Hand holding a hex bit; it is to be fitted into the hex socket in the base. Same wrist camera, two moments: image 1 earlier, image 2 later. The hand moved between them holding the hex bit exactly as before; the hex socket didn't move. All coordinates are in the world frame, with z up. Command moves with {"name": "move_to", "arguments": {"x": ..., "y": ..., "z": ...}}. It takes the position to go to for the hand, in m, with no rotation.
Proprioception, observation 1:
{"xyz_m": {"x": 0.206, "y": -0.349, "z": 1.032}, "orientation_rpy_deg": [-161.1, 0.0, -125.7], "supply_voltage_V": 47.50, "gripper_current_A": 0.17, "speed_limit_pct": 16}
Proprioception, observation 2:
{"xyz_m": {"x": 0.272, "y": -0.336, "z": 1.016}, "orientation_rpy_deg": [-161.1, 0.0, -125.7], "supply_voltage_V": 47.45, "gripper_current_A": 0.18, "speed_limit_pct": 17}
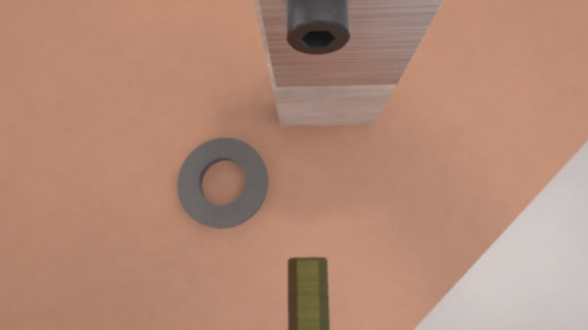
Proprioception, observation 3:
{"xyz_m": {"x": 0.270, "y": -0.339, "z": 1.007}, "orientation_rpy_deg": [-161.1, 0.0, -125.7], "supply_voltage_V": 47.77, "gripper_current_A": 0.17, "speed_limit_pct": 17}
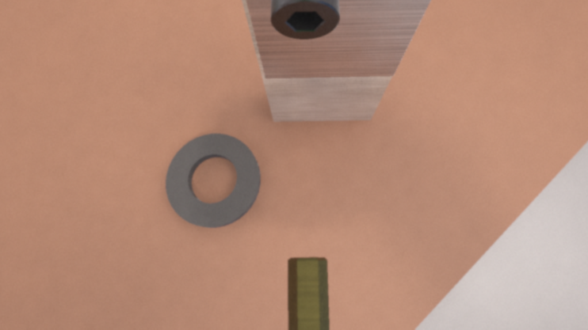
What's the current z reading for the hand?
1.007
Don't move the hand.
{"name": "move_to", "arguments": {"x": 0.270, "y": -0.339, "z": 1.007}}
